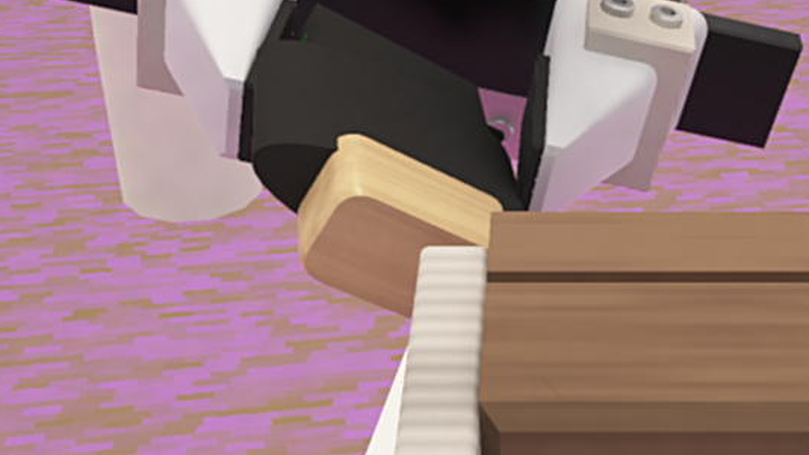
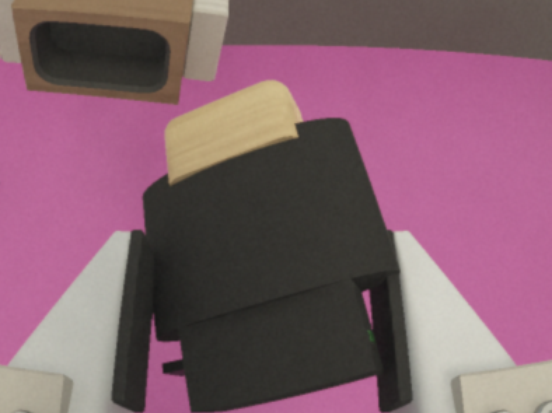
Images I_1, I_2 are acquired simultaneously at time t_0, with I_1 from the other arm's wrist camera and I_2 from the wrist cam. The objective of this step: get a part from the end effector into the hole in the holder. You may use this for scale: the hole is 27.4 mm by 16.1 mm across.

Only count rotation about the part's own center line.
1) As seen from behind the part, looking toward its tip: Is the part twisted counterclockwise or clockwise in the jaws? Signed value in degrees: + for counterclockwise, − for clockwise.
21.1
